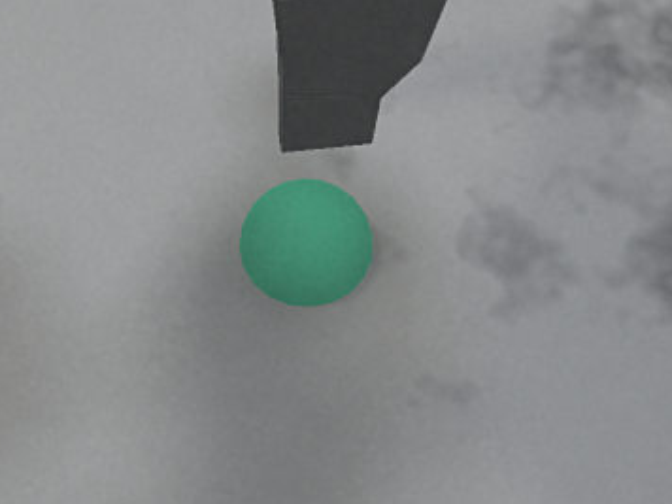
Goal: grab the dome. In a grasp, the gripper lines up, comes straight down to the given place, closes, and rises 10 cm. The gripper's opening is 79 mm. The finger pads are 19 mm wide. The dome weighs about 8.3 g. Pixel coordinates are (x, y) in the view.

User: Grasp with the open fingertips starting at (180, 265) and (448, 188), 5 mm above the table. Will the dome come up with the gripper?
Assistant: Yes
